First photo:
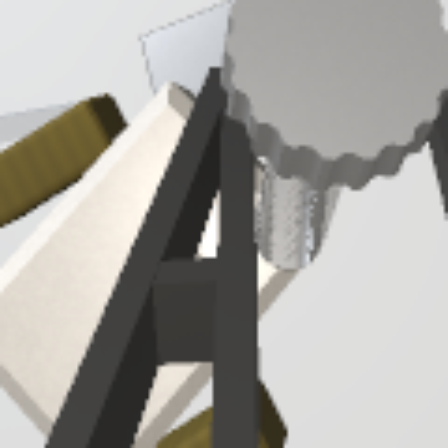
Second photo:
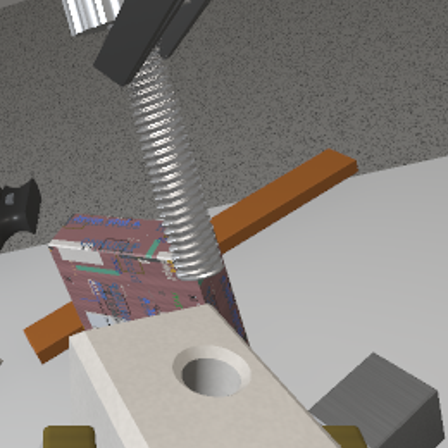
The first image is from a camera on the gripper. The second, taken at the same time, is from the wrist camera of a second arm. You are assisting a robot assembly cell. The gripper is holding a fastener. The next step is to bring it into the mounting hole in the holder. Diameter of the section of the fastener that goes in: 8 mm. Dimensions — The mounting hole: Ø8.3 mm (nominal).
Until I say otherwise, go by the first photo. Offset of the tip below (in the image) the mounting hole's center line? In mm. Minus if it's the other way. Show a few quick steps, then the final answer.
Tip at (288, 233), mounting hole at (169, 293)
Gap along the axis ≈ 6.5 mm
Pushed straight in, it lands at (289, 230)
Its miss has a component of 63.4 px toward the top of the picture
Scale that way ≈ 9.72 px/mm
Offset = 63.4 / 9.72 = 6.5 mm
Answer: -6.5

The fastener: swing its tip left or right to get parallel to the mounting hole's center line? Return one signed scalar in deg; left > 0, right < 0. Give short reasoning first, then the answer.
Tip at (288, 233)
30 mm back along its center line: (316, 130)
If it were straight, that would be at (282, 250)
The difference has a component of 35.1 px right
At about 10.92 px/mm, that's 35.1 / 10.92 = 3.2 mm
Its back end leans asin(3.2 / 30) = 6° that way, so its tip points left
Answer: -6

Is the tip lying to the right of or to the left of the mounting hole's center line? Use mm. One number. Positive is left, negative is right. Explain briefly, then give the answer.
Tip at (288, 233), mounting hole at (169, 293)
Gap along the axis ≈ 6.5 mm
Pushed straight in, it lands at (289, 230)
Its miss has a component of 119.6 px right
Scale that way ≈ 8.78 px/mm
Offset = 119.6 / 8.78 = 13.6 mm
Answer: -13.6

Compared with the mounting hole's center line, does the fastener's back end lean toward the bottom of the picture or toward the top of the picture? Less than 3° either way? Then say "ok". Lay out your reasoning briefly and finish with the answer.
Tip at (288, 233)
30 mm back along its center line: (316, 130)
If it were straight, that would be at (282, 250)
The difference has a component of 120.0 px toward the top of the picture
At about 11.85 px/mm, that's 120.0 / 11.85 = 10.1 mm
Its back end leans asin(10.1 / 30) = 20° that way, so its tip points toward the bottom of the picture
Answer: Up
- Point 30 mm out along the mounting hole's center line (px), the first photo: (136, 323)
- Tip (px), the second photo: (200, 272)
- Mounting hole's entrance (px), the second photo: (211, 369)
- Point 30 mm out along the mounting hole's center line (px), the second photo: (219, 175)
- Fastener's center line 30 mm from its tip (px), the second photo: (150, 92)
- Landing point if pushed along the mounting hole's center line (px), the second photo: (199, 307)
